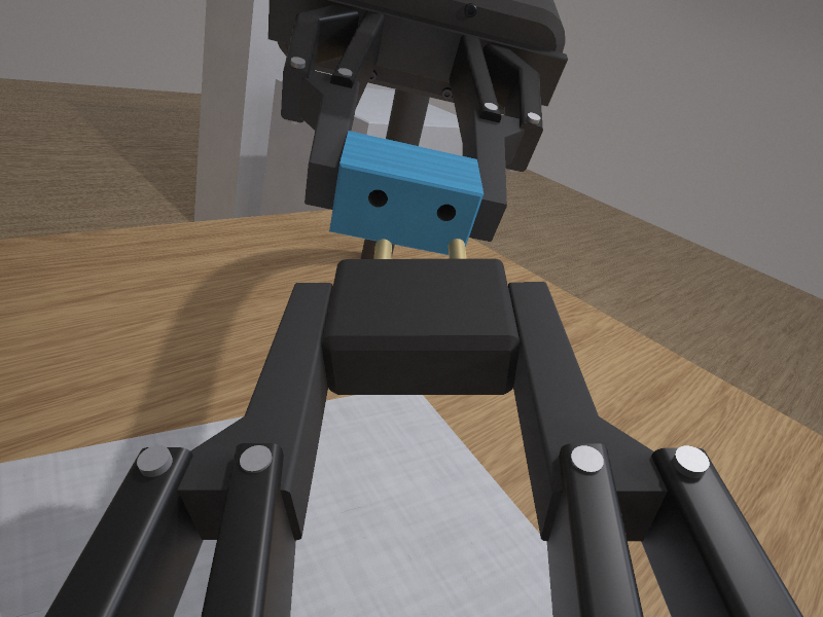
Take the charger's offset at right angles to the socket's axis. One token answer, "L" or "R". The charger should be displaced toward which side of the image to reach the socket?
L
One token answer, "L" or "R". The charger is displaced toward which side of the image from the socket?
R
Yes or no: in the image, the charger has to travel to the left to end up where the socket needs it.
Yes
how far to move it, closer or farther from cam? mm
closer, 5 mm
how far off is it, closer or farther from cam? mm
farther, 5 mm
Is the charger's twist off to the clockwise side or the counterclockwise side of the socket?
counterclockwise
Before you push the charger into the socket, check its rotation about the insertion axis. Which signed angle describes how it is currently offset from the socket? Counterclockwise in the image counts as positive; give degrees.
+13.5°
